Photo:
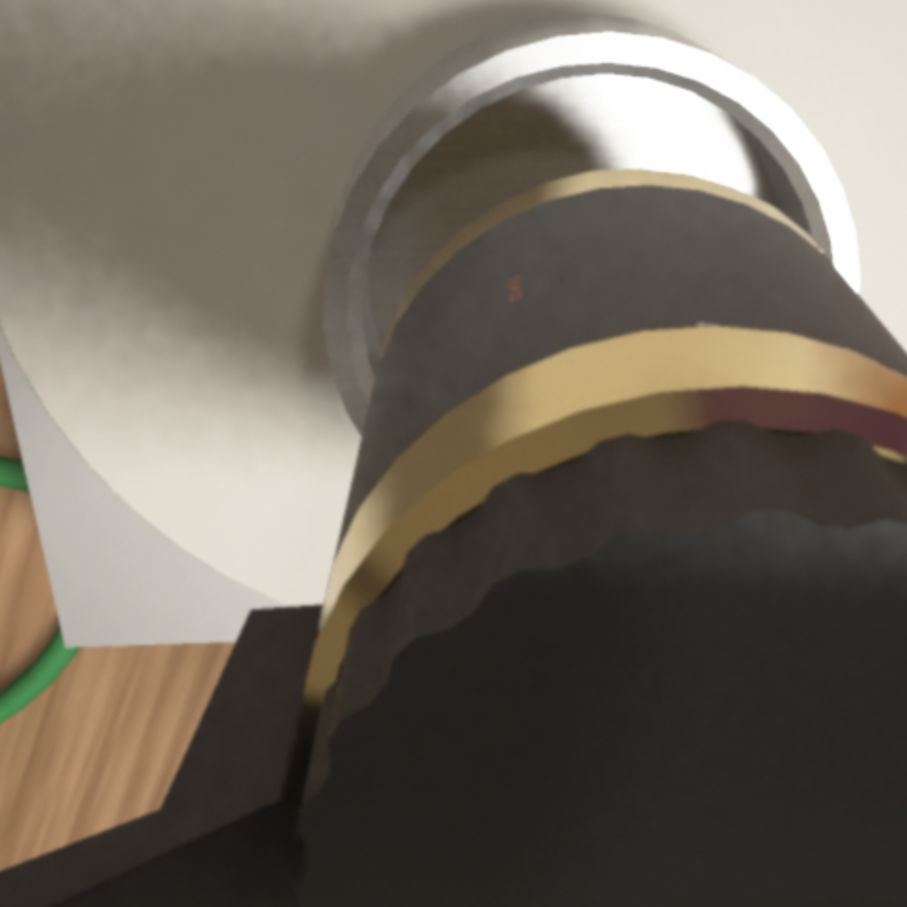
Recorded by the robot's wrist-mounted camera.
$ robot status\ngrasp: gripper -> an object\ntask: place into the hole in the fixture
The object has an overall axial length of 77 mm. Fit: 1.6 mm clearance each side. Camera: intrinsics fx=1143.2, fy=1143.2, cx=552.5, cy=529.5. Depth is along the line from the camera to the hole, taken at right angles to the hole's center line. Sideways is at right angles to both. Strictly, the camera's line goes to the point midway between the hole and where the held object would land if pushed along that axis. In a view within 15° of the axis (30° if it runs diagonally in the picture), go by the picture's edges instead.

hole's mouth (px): [595, 323]
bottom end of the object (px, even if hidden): [622, 415]
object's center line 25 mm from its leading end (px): [644, 512]
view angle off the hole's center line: 22°
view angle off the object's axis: 26°
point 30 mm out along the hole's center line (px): [629, 410]
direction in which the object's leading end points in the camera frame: [-0.04, -0.51, 0.86]
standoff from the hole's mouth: 23 mm
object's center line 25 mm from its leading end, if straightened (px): [657, 511]
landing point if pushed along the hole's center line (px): [598, 350]
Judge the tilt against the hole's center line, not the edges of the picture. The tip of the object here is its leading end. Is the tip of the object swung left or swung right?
It's swung right.
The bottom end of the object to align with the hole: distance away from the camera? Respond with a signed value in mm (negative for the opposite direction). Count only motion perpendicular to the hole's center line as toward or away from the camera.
-4
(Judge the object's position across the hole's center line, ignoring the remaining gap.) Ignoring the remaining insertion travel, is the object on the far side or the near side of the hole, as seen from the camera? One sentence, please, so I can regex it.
It is on the far side.
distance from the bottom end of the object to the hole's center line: 4 mm
